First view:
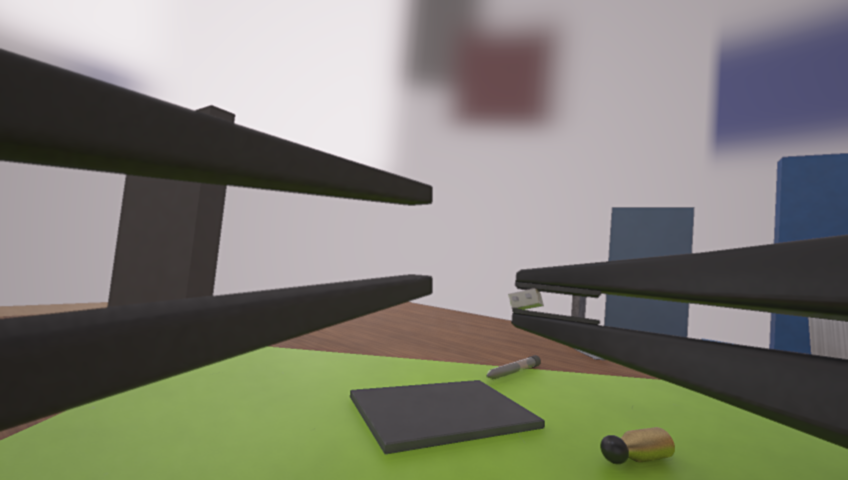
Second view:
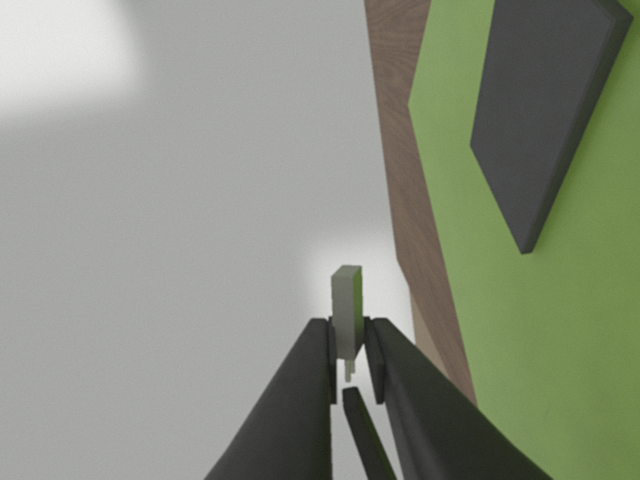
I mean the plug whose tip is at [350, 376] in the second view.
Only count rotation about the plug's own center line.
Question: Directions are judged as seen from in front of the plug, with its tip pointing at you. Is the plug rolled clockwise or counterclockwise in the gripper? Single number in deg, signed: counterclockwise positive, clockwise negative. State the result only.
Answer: 18.2
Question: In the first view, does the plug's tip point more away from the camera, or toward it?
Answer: Toward
